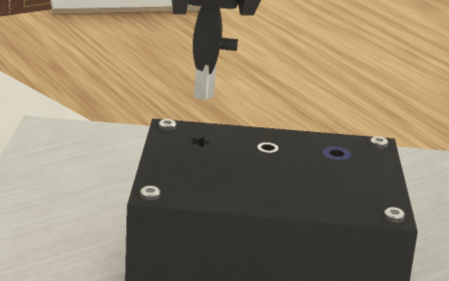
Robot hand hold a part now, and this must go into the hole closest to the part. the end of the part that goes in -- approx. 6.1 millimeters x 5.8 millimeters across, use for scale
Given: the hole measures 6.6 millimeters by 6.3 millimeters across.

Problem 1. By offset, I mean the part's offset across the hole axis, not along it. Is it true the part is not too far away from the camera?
No
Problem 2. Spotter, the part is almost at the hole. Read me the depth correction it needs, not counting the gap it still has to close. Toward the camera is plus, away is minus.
+2.1 mm
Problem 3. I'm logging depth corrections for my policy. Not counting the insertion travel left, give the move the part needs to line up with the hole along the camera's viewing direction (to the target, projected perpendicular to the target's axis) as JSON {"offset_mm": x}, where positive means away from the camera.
{"offset_mm": -2.1}
